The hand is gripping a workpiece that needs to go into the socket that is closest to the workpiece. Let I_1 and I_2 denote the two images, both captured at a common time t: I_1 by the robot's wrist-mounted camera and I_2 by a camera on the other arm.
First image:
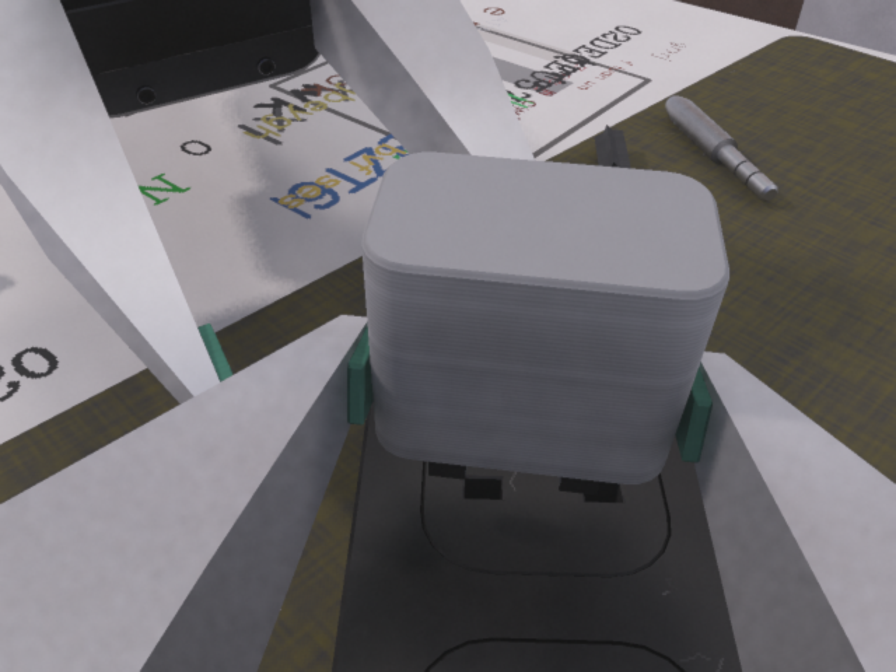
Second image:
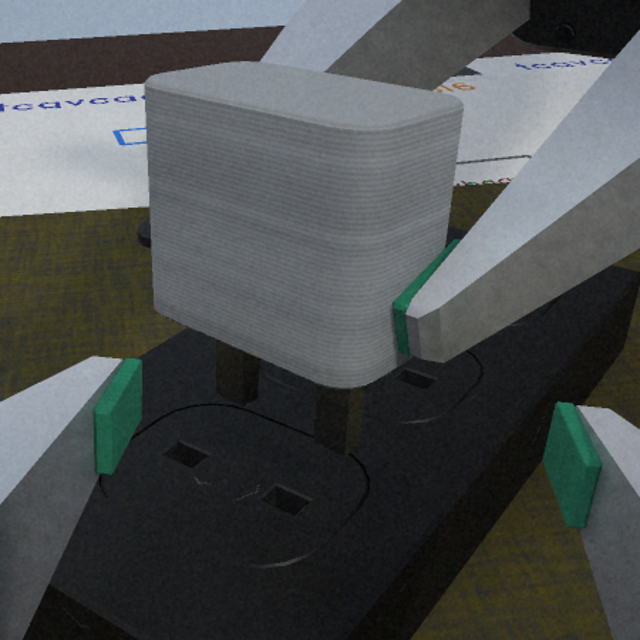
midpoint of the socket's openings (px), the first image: (543, 489)
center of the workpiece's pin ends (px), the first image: (512, 477)
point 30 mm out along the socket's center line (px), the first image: (560, 371)
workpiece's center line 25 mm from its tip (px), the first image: (525, 377)
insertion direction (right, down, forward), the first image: [-0.01, 0.75, 0.66]
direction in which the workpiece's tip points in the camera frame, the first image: [-0.02, 0.71, 0.70]
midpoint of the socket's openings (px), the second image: (233, 475)
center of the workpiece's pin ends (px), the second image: (284, 421)
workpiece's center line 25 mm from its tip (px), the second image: (290, 284)
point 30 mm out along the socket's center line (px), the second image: (229, 324)
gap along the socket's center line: 10.7 mm
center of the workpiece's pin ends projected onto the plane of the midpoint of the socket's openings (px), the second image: (283, 471)
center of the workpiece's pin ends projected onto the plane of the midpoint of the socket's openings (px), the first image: (508, 515)

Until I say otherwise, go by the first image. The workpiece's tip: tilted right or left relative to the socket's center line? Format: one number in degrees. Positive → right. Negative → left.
-1

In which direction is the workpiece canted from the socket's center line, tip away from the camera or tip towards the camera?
away

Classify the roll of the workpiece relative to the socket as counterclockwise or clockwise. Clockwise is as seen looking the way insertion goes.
clockwise

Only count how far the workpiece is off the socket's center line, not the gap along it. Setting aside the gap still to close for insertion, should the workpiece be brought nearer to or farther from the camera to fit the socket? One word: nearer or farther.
farther

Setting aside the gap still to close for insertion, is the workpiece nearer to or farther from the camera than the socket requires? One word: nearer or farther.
nearer

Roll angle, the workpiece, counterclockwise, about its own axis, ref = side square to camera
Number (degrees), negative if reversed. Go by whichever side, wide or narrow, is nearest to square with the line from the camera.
2
